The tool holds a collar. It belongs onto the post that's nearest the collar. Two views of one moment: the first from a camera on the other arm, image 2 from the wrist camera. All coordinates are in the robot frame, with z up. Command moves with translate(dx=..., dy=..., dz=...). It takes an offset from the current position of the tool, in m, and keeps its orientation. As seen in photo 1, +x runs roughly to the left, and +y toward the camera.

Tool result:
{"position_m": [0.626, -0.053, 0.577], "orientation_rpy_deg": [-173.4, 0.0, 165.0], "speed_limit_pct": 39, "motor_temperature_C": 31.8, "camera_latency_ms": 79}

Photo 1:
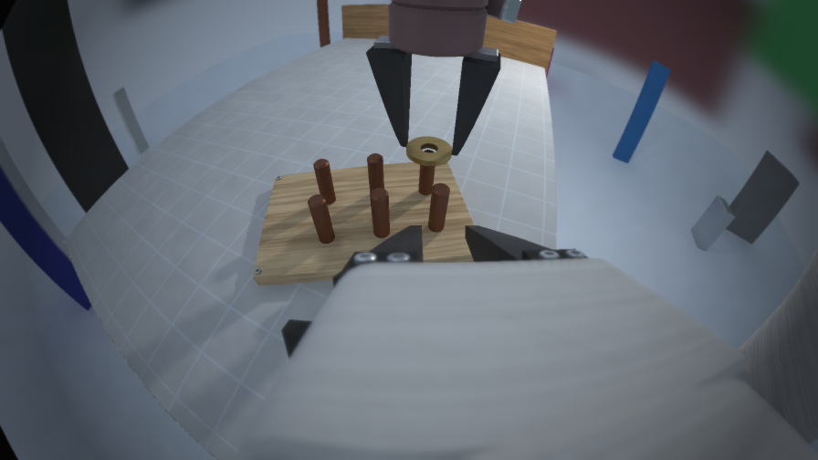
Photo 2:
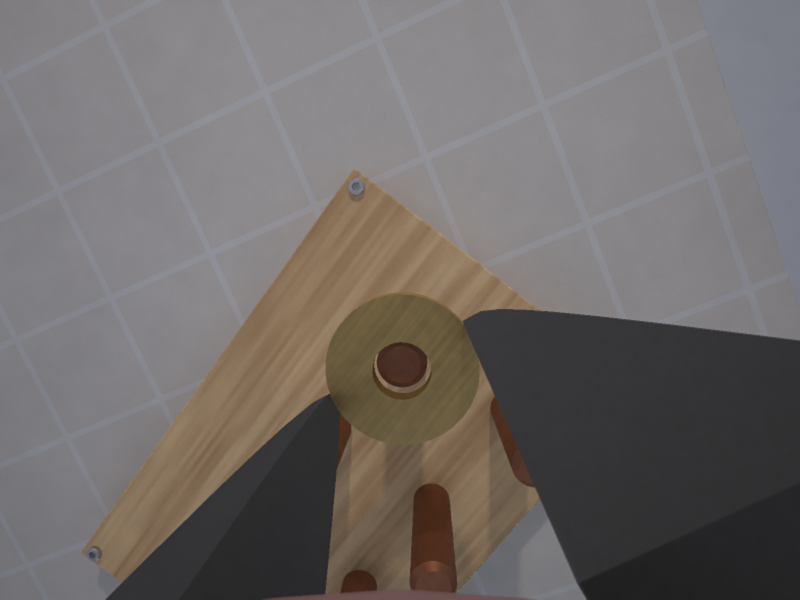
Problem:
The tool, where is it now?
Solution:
[0.626, -0.053, 0.577]
